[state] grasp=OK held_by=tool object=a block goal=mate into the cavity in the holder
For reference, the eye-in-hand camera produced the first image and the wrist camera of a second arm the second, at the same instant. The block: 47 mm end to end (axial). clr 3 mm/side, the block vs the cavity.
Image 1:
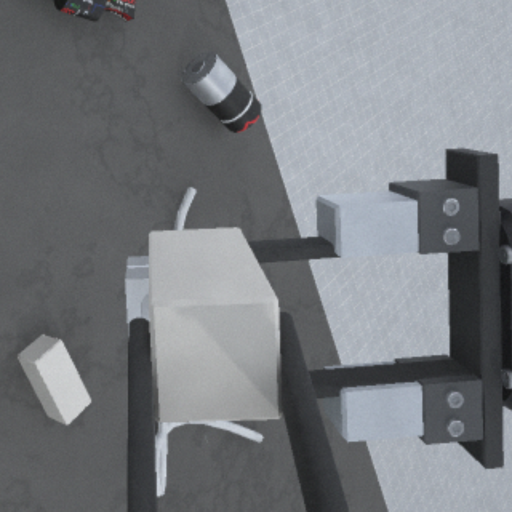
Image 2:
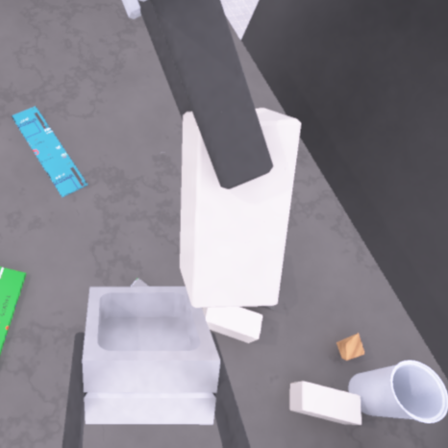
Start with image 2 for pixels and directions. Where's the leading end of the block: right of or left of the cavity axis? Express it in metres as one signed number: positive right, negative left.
0.0215
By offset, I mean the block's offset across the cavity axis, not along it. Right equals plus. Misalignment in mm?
21.5 mm
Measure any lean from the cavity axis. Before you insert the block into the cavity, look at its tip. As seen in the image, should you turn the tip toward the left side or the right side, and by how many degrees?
The left side, 2 degrees
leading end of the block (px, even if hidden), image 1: (196, 273)
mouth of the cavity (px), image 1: (196, 342)
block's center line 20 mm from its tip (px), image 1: (203, 303)
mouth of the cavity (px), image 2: (145, 318)
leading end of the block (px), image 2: (224, 285)
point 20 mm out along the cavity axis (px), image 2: (147, 258)
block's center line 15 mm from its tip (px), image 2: (227, 237)
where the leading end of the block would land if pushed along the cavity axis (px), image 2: (220, 318)
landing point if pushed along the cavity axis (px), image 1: (193, 260)
